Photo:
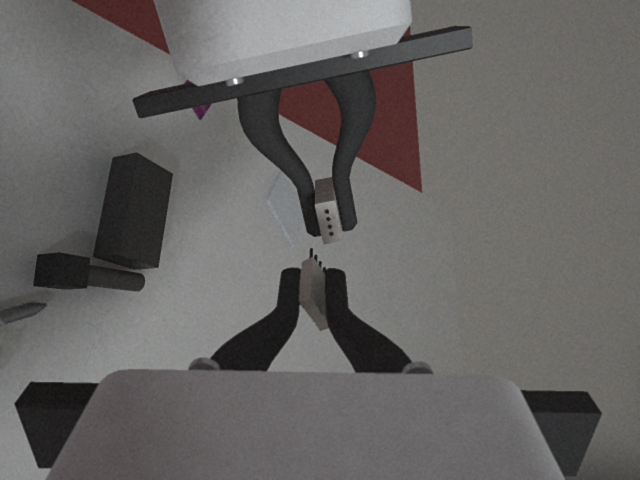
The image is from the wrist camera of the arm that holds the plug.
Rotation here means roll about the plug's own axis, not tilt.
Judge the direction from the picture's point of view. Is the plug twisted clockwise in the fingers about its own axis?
No
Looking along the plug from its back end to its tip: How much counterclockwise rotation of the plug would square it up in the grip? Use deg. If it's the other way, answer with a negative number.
-31
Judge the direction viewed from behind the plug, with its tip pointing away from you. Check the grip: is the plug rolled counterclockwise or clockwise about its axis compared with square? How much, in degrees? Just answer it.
Counterclockwise, 31°
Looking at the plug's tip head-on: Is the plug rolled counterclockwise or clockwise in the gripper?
Clockwise
